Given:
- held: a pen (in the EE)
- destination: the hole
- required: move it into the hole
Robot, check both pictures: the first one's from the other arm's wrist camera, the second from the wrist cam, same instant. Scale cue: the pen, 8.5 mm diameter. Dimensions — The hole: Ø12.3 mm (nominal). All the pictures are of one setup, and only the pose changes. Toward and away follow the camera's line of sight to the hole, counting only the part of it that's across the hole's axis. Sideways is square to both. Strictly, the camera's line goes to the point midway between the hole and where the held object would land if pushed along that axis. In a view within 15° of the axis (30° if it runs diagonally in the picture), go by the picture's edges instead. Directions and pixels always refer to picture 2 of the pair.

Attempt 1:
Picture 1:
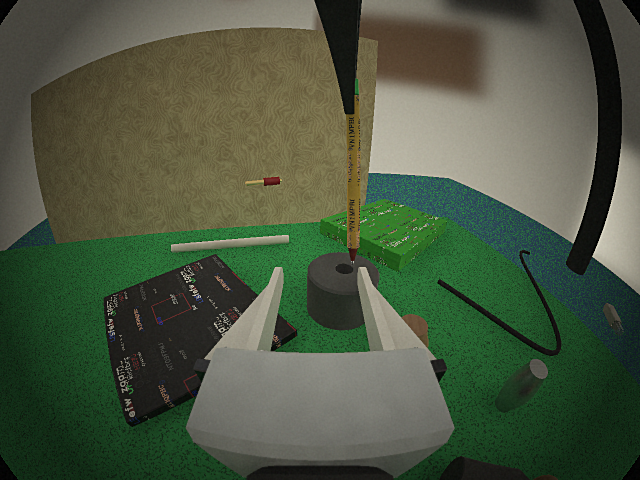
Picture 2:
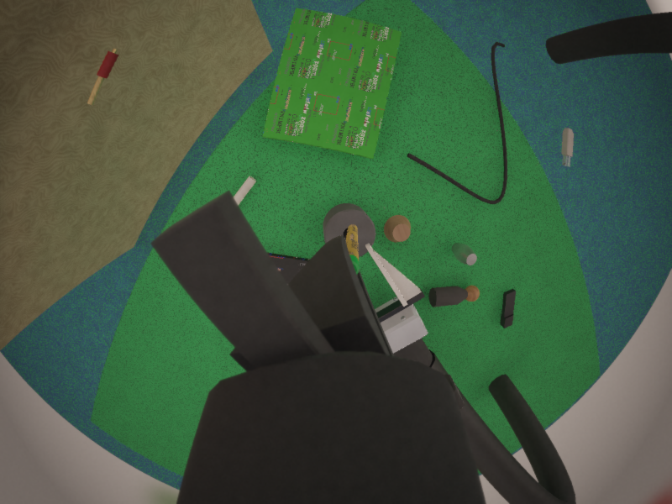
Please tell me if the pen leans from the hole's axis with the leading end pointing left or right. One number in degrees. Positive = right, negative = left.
5

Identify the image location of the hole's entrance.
(349,233)

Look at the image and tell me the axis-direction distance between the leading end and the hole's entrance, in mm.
0 mm

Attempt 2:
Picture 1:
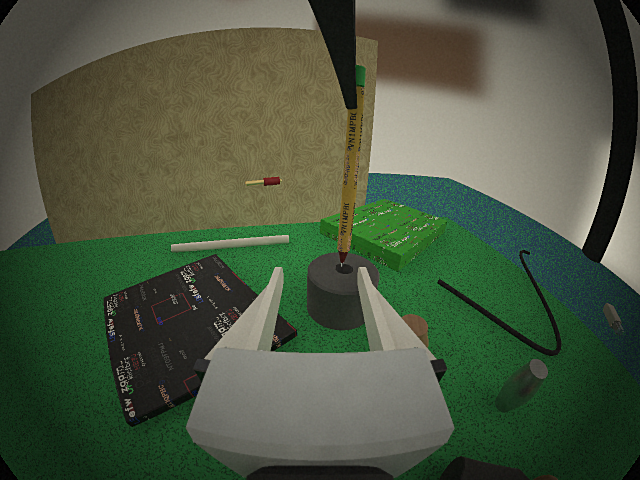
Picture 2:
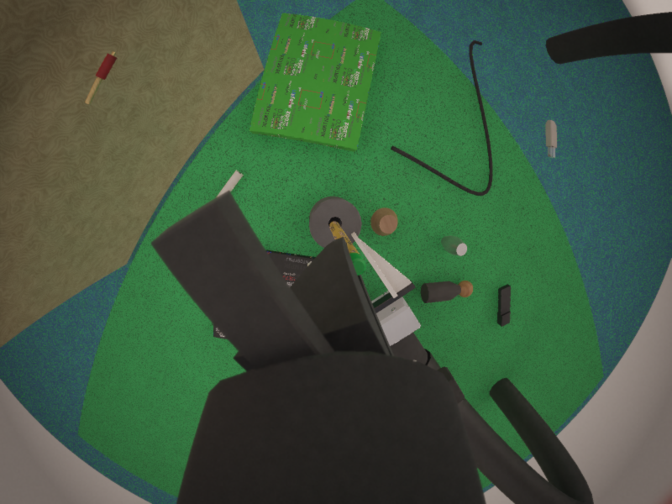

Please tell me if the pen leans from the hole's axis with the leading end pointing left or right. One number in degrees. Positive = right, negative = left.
0

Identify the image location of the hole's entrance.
(335,223)

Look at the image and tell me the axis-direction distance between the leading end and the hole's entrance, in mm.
1 mm

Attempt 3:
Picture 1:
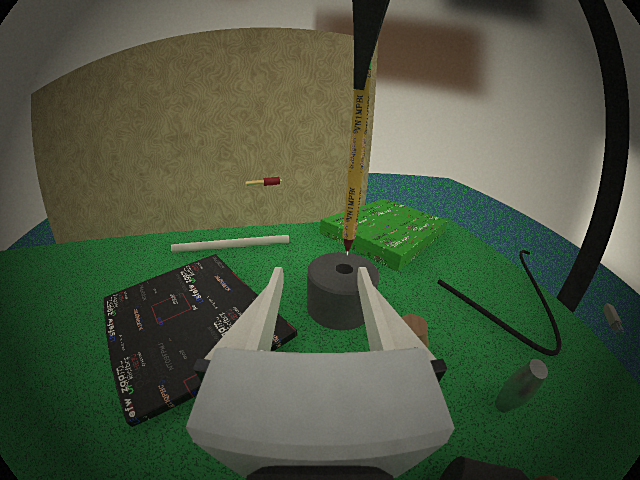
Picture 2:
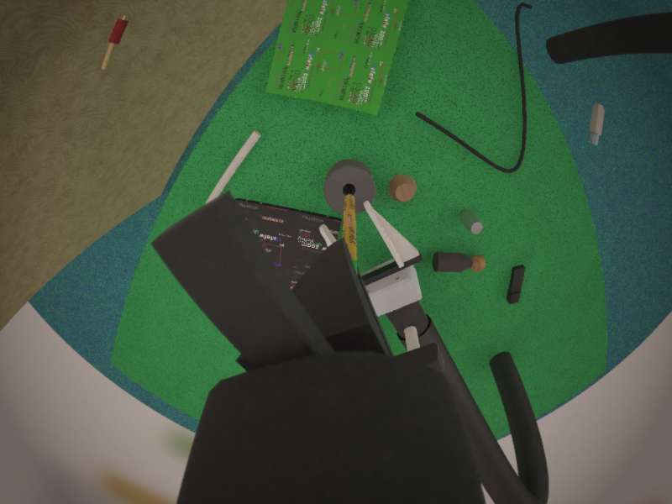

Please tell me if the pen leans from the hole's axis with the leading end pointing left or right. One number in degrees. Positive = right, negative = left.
0

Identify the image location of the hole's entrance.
(349,190)

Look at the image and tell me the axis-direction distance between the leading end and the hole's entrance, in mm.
11 mm

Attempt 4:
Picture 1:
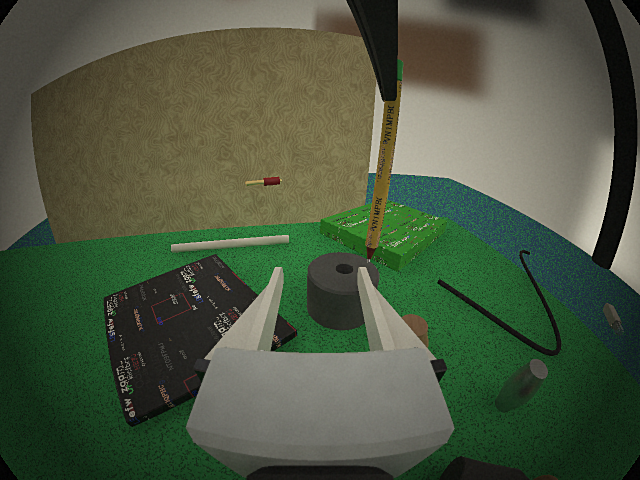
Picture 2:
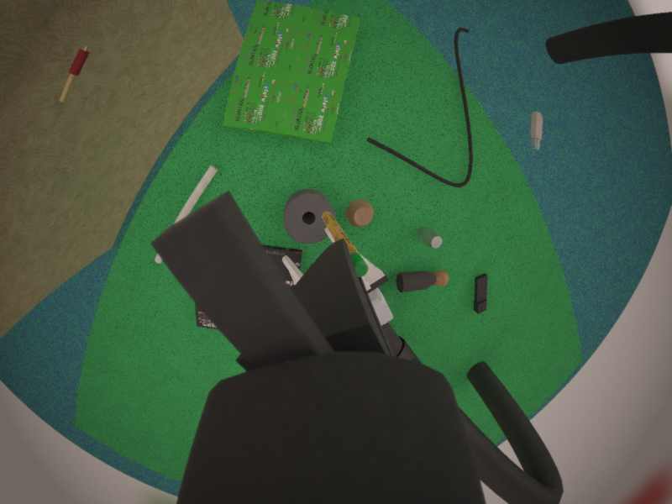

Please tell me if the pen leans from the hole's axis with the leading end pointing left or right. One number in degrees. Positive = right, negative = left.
-1

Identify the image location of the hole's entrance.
(308,218)

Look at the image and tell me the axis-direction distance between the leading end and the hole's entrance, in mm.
7 mm

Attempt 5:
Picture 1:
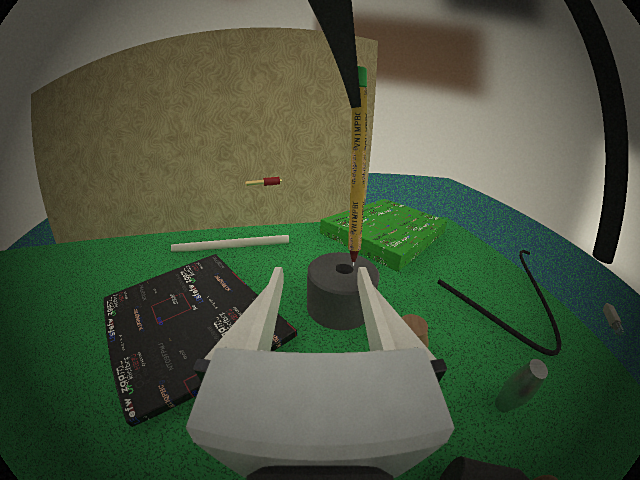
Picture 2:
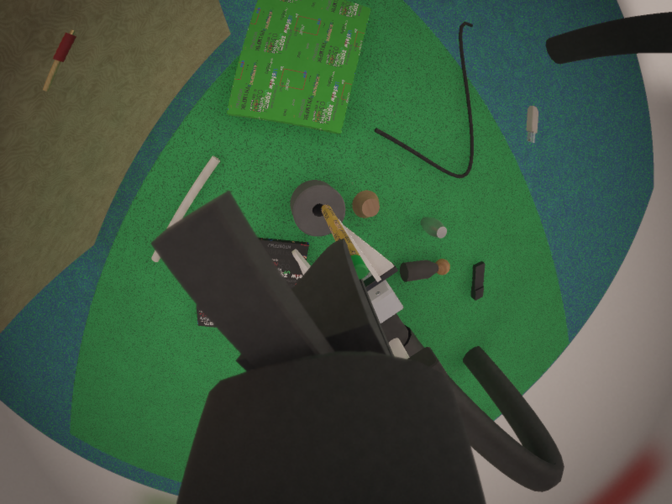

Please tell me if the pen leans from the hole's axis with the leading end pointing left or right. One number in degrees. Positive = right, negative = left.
3

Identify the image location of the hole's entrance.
(319,210)

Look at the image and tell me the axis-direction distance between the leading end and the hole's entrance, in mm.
1 mm
